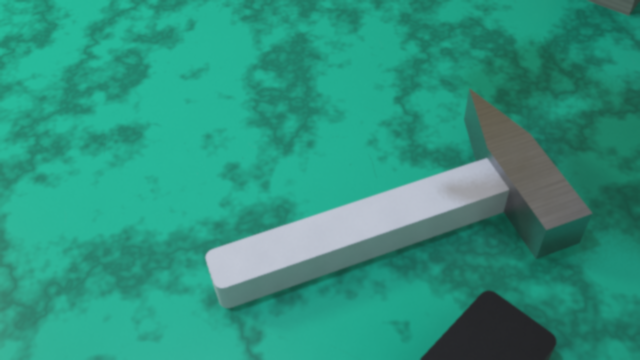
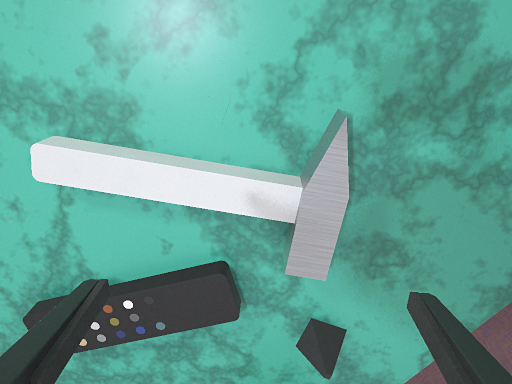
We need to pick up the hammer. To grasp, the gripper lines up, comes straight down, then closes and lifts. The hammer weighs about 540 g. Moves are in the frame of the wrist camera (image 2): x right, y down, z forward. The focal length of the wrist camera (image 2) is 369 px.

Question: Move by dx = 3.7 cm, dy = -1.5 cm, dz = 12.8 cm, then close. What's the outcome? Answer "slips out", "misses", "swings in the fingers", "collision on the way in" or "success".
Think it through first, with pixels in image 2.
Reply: Open fingertips: (250, 209) and (381, 214)
Their height above the table: 2.3 cm
Way in: clear.
The fingers overlap it by 0.4 cm from their tips.
Width at the pads: 2.7 cm
Once gripped, the pads press on it about 5° from head-on.
Weight: about 540 g
Center of mass: (303, 207), 1.0 cm horizontally from the middle of where it's gripped
The pads can hold that.
Answer: success
